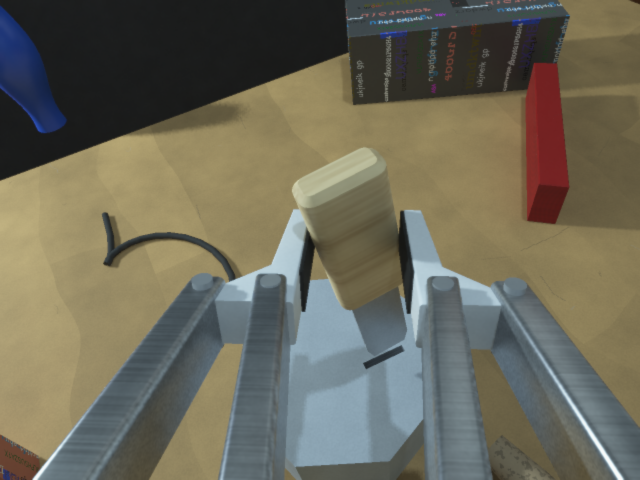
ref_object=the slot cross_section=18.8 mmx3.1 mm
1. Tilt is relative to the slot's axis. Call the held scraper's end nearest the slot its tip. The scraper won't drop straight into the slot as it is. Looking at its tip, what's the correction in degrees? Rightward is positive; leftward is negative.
-7°
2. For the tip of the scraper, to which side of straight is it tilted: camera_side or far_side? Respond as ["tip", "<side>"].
["tip", "far_side"]
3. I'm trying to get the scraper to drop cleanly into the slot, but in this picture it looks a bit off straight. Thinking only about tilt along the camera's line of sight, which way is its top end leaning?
Toward the camera
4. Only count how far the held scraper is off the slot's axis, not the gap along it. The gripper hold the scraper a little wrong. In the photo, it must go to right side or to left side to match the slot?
Left side
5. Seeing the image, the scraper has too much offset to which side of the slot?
The right
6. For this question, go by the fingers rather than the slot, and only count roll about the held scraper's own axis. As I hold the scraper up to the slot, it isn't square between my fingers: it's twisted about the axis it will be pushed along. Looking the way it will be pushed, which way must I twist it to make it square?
Clockwise
